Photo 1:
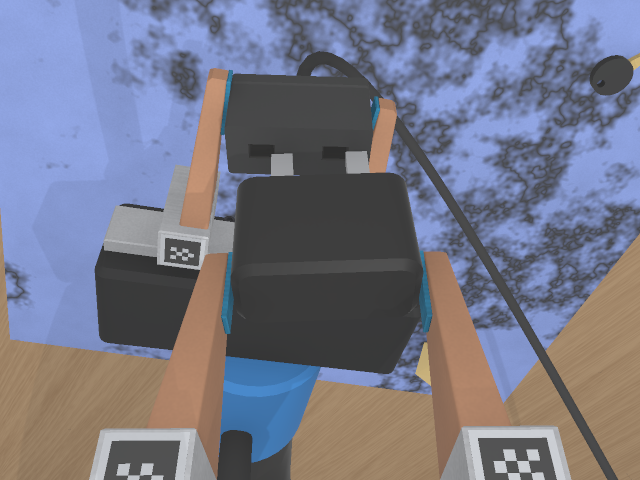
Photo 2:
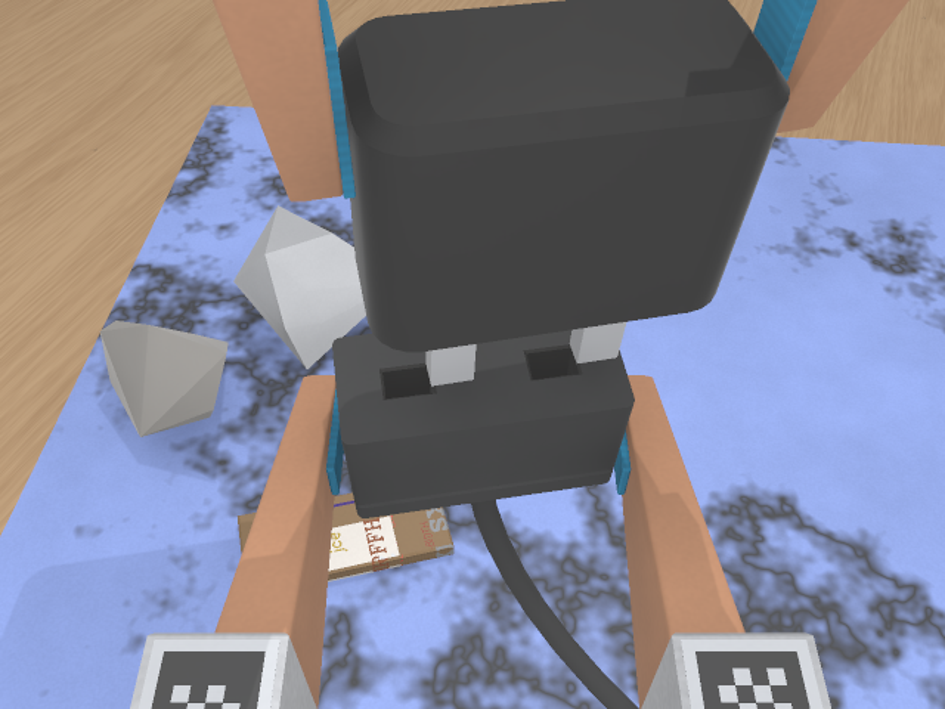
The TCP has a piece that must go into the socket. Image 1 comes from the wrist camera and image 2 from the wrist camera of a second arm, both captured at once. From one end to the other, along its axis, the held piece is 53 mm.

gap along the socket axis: 1 mm
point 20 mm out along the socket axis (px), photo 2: [484, 288]
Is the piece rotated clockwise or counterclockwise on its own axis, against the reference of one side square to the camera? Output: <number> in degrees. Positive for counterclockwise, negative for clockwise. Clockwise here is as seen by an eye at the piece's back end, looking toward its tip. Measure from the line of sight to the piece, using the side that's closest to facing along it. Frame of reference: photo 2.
20
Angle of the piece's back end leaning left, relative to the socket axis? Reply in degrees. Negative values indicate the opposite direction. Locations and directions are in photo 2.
-1
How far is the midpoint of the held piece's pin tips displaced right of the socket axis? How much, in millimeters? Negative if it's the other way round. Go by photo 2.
6
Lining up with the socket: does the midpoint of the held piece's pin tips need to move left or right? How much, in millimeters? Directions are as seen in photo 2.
left, 6 mm
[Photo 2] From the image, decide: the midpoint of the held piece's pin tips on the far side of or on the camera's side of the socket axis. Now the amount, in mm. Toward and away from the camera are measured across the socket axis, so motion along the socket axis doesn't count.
far side, 1 mm
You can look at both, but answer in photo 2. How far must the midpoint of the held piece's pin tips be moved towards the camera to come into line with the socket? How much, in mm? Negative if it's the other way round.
1
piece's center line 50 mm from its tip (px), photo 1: [327, 287]
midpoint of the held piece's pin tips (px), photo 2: [522, 363]
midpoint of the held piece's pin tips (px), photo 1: [319, 156]
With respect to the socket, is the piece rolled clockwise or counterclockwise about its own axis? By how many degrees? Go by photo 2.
counterclockwise, 3°
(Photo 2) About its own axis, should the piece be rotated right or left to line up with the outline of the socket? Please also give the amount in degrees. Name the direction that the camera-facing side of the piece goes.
left, 3°
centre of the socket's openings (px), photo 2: [480, 371]
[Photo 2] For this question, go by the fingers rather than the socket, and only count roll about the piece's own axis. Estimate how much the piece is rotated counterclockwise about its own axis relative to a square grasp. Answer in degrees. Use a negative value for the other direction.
0
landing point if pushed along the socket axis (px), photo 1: [319, 153]
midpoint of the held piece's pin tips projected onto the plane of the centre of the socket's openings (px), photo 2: [521, 367]
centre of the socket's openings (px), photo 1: [298, 152]
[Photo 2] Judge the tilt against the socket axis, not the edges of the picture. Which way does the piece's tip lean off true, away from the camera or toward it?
Toward
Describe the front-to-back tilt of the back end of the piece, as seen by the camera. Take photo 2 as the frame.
Leaning away from the camera
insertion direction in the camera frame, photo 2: [-0.02, 0.56, 0.83]
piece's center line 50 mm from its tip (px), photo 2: [561, 76]
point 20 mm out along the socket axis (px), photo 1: [297, 201]
